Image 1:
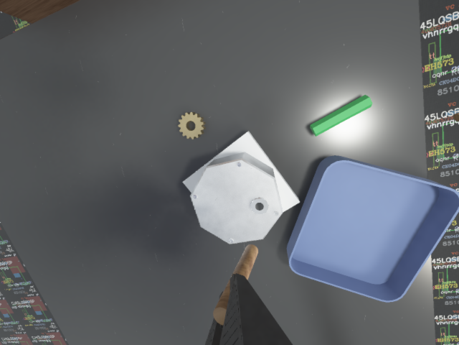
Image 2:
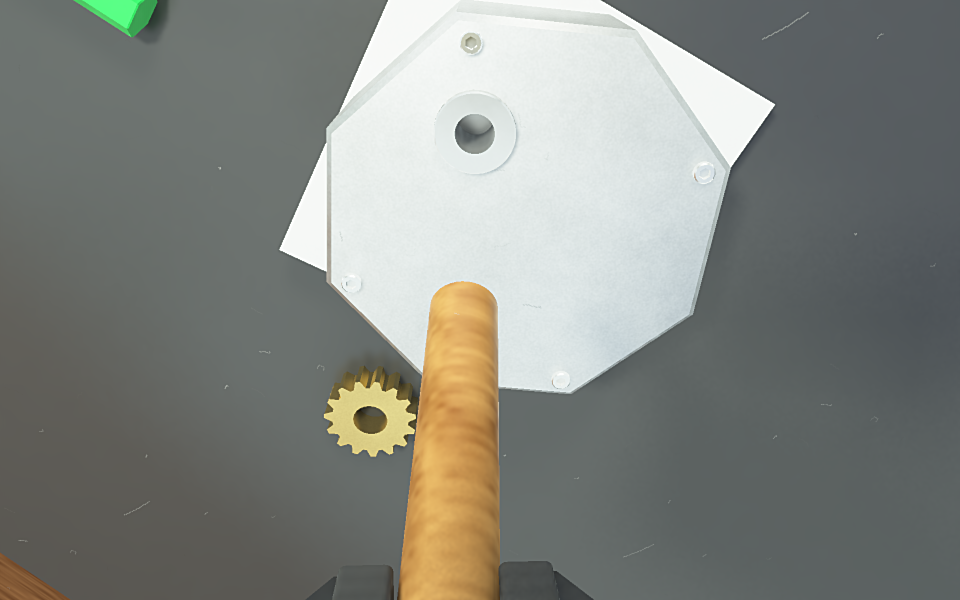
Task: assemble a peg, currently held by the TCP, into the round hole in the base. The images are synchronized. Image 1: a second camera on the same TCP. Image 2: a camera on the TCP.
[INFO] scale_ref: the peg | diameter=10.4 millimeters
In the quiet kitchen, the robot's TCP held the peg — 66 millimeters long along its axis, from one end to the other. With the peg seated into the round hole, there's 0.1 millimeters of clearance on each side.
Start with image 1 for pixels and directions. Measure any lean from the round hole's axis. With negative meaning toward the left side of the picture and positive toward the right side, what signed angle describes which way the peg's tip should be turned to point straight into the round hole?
-10°

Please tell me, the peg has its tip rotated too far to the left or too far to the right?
Too far to the right.

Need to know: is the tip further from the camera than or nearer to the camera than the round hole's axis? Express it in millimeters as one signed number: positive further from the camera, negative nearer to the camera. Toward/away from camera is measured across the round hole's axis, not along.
-2

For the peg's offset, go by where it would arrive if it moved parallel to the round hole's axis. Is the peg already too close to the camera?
Yes

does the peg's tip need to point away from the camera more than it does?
no

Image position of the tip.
(251, 250)

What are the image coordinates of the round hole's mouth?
(259, 206)

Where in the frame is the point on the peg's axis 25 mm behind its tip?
(243, 268)

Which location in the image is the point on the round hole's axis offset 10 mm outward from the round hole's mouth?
(259, 210)

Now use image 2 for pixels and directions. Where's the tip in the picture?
(463, 308)

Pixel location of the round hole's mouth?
(474, 134)

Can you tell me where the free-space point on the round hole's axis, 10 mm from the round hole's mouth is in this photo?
(474, 143)

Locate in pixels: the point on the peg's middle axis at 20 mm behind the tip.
(458, 404)

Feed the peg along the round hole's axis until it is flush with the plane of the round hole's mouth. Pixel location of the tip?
(473, 152)

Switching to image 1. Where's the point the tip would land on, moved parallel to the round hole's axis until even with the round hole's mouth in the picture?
(255, 204)

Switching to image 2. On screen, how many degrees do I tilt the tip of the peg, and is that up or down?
11°, down

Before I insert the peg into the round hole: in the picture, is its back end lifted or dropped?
Dropped
